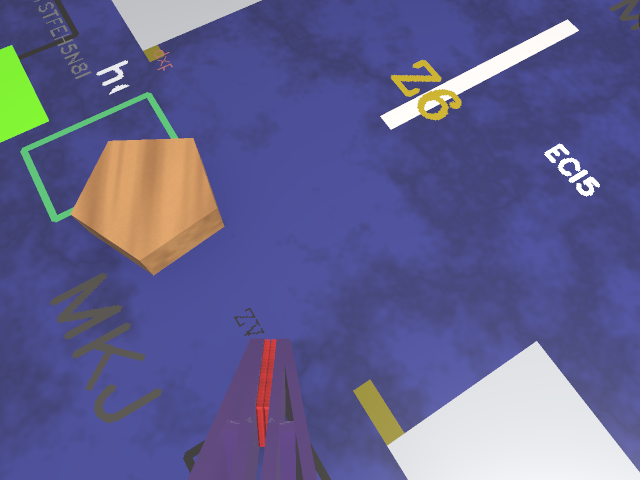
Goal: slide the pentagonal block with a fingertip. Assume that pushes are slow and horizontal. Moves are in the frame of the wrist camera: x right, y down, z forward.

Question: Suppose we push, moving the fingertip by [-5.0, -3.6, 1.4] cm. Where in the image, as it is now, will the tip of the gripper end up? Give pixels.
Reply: [98, 218]

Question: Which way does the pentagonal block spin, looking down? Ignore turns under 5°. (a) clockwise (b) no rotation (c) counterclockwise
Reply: a
